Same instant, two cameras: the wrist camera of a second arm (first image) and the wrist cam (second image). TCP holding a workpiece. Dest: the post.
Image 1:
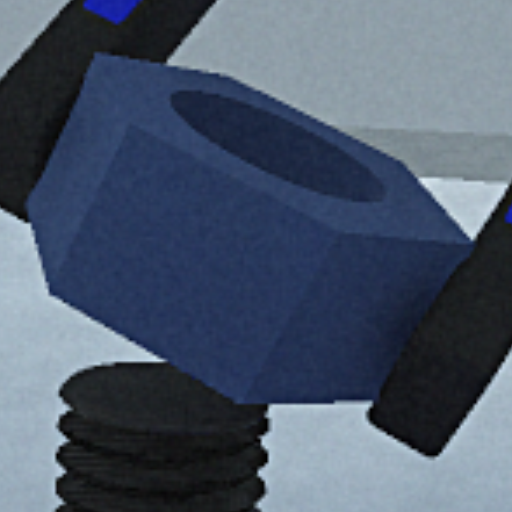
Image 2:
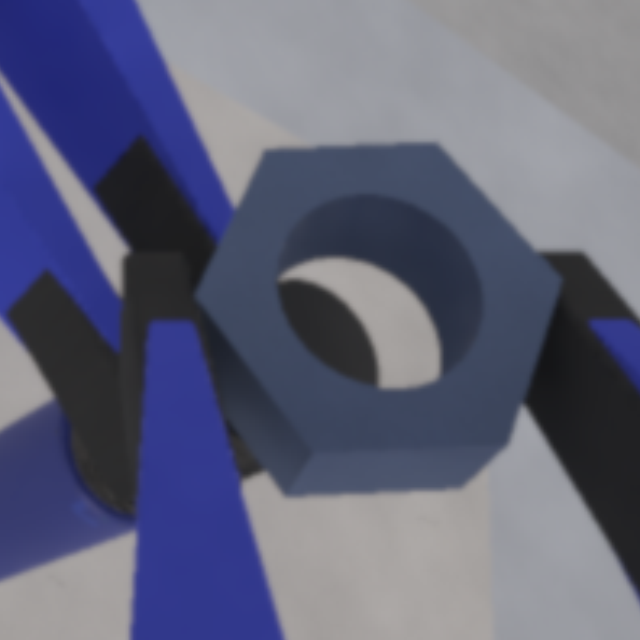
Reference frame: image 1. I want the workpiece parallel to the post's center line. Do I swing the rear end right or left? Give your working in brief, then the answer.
Leading end at [192, 301]
10 mm back along its center line: [240, 210]
If it were straight, that would be at [197, 196]
The difference has a component of 43.3 px right
At about 11.3 px/mm, that's 43.3 / 11.3 = 3.8 mm
Its rear end leans asin(3.8 / 10) = 22° that way, so its leading end points left
=> left
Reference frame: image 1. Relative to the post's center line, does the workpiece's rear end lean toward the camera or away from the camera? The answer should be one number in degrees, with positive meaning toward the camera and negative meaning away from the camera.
9
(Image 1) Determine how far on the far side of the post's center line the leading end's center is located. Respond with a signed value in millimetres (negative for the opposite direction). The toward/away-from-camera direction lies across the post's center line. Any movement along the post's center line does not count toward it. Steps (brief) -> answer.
Image 1: leading end at [192, 301], post at [163, 388]
Image 2: leading end at [345, 345], post at [314, 356]
Let g be the gap along the axis, d the offset away from image 1's camera, and s the offset to the right in image 1
s ≈ 2.2 mm
In image 1 it looks 8.3 mm out along the axis: 0.96 g + 0.28 d = 8.3
In image 2 it looks 0.4 mm across the axis (down is positive): 0.98 d - 0.18 s = 0.4
Solving: g = 8.4 mm, d = 0.8 mm
=> 0.8
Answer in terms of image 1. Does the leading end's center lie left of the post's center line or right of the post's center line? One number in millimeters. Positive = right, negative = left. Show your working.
Leading end at [192, 301], post at [163, 388]
Gap along the axis ≈ 8.4 mm
Pushed straight on, it lands at [187, 387]
Its miss has a component of 23.6 px right
Scale that way ≈ 10.88 px/mm
Offset = 23.6 / 10.88 = 2.2 mm
=> 2.2
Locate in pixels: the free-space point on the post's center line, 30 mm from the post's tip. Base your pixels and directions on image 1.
[179, 72]
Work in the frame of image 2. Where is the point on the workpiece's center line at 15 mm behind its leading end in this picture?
[375, 294]
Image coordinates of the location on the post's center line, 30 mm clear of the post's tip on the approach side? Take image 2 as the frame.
[488, 272]
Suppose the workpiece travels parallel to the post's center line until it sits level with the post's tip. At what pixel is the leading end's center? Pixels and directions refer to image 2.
[302, 366]
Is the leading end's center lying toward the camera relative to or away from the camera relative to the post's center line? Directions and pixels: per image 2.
toward
